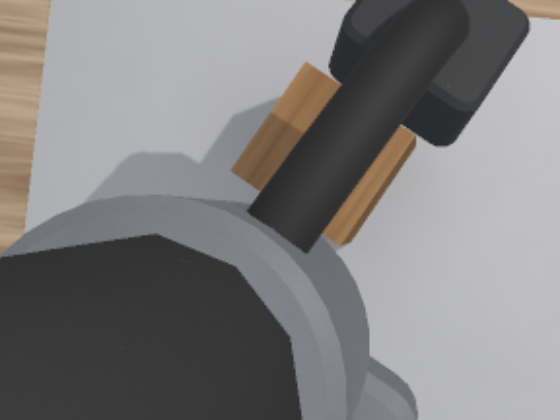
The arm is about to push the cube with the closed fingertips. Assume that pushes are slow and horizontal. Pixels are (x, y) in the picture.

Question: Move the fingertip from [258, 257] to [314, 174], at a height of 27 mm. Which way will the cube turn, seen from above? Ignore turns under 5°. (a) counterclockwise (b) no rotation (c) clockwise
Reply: b
